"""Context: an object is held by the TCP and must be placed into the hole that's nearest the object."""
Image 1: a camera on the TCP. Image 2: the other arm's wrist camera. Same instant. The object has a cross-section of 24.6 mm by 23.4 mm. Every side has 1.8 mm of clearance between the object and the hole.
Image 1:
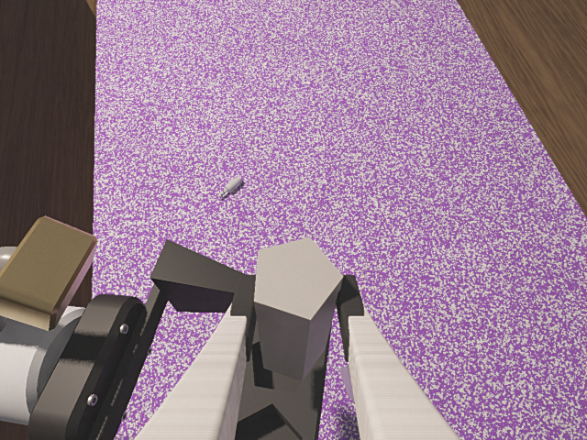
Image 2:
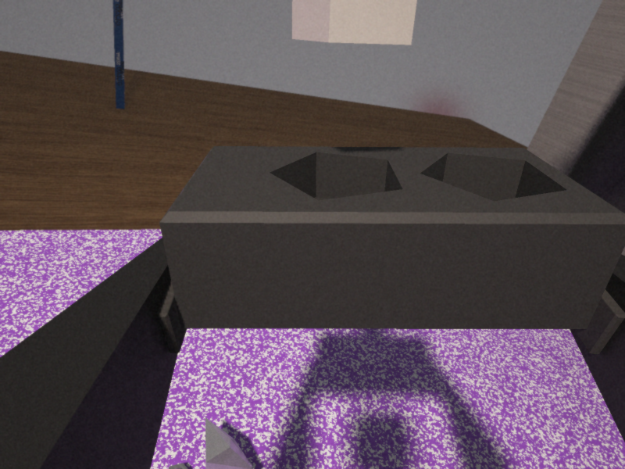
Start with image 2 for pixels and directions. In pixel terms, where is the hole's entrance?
(338, 172)

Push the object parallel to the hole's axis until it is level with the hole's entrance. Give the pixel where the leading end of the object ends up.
(348, 163)

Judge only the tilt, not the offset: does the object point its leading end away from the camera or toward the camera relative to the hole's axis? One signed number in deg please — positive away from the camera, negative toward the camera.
-2

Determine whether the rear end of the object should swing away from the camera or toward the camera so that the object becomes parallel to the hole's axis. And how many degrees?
Toward, 2°

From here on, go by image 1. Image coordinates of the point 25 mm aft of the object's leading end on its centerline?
(293, 324)

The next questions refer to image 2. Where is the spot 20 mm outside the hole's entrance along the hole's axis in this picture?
(342, 75)

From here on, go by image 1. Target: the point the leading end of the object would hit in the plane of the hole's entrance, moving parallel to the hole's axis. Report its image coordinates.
(292, 369)

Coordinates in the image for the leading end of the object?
(291, 348)

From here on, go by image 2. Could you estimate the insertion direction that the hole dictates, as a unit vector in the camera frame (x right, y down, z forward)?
[-0.01, 0.87, 0.49]

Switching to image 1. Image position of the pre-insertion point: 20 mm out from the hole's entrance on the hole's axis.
(278, 344)

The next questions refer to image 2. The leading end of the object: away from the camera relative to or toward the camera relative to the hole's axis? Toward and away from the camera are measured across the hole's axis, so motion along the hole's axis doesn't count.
Away

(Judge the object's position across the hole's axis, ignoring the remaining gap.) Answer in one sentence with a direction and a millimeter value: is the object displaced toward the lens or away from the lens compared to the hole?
It is displaced 6 mm away from the lens.

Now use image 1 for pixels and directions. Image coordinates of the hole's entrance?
(280, 360)

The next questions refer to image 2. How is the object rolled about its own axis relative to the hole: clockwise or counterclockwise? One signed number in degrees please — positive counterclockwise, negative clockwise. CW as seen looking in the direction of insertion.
-9

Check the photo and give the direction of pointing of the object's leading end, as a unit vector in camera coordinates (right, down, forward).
[-0.03, 0.89, 0.46]

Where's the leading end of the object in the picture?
(355, 41)

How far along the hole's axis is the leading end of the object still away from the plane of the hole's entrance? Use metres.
0.026 m

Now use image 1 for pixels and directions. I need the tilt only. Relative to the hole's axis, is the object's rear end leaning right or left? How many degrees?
Right, 2°

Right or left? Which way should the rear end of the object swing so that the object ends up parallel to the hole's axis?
Left

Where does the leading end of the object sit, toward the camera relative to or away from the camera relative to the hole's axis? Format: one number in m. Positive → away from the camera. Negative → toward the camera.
-0.004

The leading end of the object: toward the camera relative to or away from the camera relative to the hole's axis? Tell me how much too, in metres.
Toward, 0.004 m
